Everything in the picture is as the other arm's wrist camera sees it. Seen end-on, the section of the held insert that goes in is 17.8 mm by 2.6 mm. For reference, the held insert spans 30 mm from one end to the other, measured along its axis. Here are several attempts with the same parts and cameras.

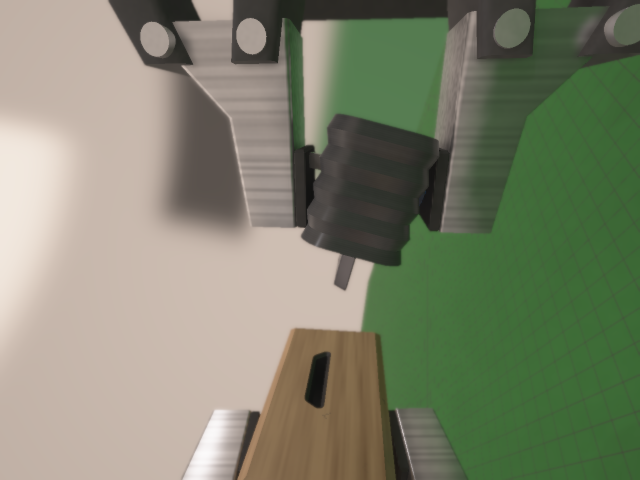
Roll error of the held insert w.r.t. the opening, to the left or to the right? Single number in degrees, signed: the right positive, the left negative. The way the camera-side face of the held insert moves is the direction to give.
0.0

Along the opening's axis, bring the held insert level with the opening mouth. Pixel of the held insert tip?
(339, 375)

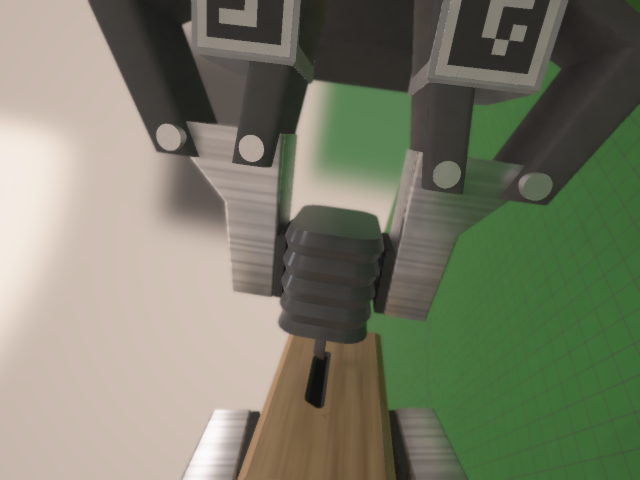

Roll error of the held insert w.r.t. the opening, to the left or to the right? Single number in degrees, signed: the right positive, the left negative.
+0.3

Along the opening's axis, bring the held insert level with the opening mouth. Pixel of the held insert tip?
(321, 365)

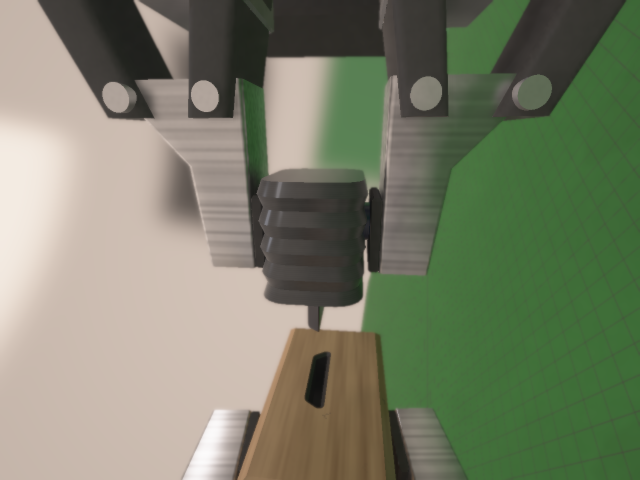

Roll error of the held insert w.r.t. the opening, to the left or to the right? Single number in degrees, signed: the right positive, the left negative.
0.0

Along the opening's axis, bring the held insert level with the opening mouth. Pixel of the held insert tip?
(318, 376)

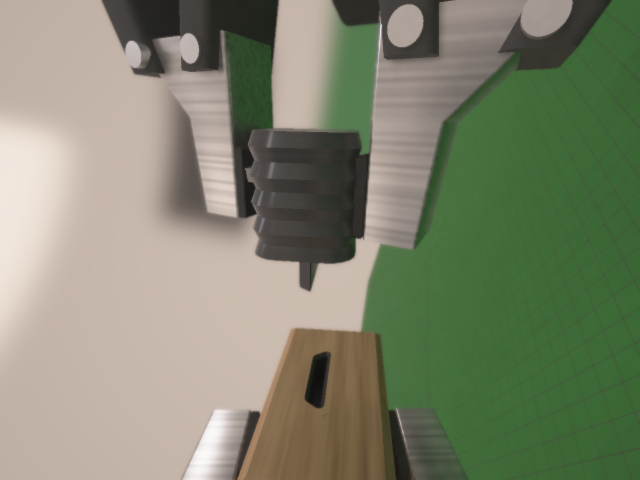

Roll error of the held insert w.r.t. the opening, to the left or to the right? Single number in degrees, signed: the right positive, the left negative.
+0.1

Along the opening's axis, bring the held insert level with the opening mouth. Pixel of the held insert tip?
(311, 369)

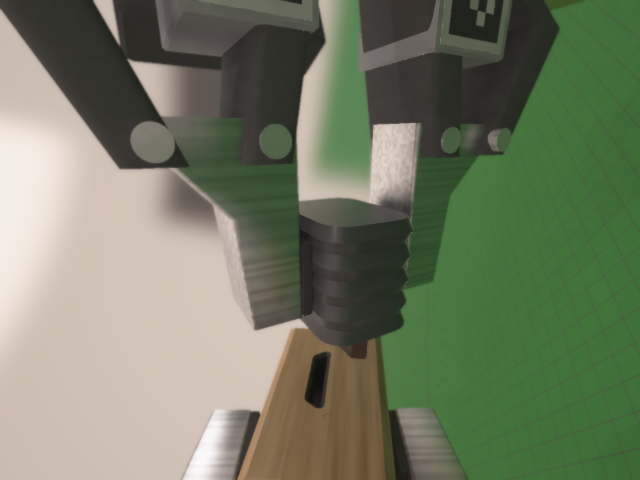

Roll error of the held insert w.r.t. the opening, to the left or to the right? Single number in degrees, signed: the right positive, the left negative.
+34.8

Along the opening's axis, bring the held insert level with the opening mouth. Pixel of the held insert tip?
(337, 380)

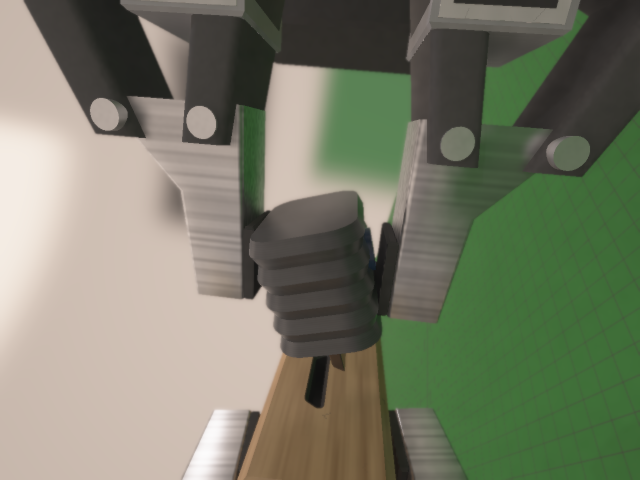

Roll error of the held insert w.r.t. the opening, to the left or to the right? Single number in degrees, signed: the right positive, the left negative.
0.0

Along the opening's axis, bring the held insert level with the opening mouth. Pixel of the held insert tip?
(339, 390)

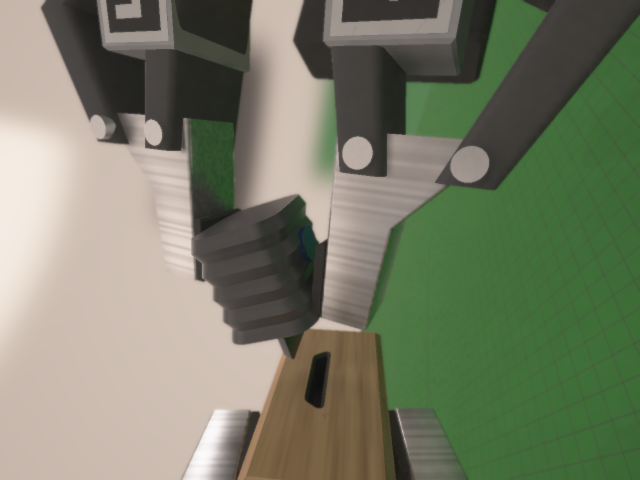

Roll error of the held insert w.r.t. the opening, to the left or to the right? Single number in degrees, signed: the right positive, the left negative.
-3.4

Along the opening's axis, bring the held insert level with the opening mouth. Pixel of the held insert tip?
(299, 376)

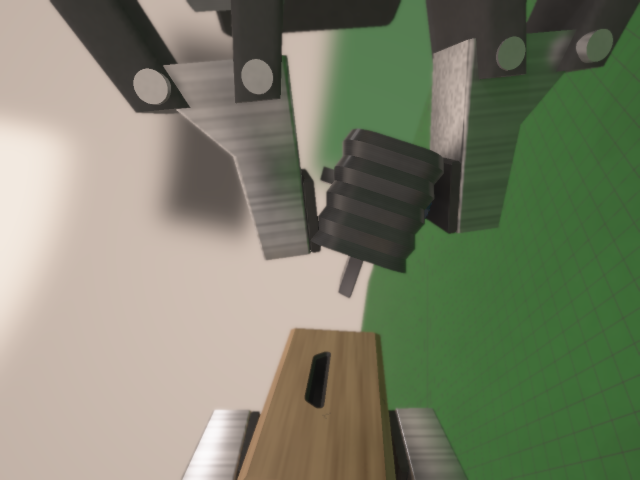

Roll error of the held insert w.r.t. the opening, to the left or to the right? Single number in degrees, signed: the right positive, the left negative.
-0.9

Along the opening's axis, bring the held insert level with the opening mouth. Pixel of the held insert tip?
(342, 376)
